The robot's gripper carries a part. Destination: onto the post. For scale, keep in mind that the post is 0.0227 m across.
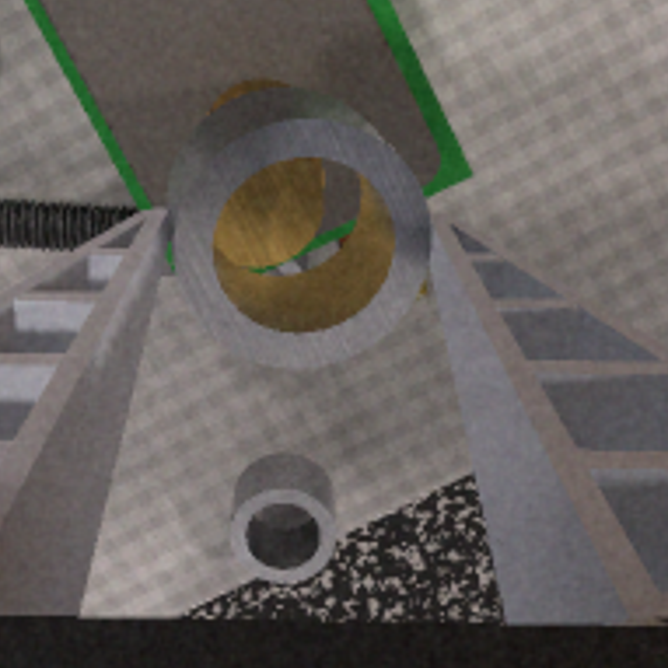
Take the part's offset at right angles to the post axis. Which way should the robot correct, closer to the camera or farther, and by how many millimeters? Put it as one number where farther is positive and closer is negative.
+5 mm

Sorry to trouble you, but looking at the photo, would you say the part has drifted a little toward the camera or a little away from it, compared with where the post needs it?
toward

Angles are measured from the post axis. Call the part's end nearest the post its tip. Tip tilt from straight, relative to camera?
3° away from the camera.

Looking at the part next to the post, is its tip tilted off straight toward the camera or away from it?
Its tip is tilted off away from the camera.

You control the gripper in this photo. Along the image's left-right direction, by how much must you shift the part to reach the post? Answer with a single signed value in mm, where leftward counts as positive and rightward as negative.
+4 mm

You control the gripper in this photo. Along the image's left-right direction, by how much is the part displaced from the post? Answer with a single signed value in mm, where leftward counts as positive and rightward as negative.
-4 mm

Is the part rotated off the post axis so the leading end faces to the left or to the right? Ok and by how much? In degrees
9° left

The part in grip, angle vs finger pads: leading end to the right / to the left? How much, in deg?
9° left
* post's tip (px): [254, 201]
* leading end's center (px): [281, 198]
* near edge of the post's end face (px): [260, 134]
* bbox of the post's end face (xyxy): [184, 134, 324, 267]
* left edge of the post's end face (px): [184, 195]
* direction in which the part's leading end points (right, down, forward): [-0.15, -0.19, 0.97]
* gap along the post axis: 12 mm
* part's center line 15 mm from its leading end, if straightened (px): [279, 234]
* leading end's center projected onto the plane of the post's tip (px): [283, 174]
